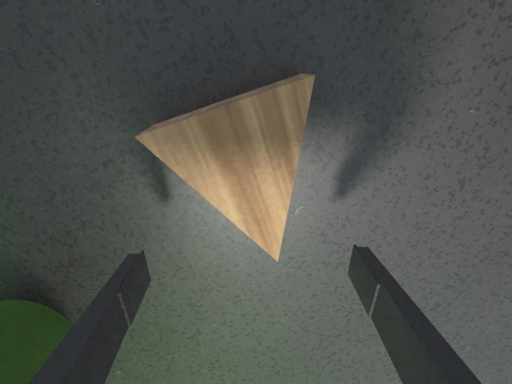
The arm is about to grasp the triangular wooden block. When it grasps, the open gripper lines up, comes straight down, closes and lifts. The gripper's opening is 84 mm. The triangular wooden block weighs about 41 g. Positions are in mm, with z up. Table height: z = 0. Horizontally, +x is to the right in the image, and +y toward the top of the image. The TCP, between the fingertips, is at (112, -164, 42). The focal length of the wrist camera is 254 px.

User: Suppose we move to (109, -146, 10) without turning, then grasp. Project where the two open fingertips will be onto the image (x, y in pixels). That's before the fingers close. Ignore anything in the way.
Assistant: (157, 192) and (327, 188)

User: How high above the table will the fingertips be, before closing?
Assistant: 10 mm

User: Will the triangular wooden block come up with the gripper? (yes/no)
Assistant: yes
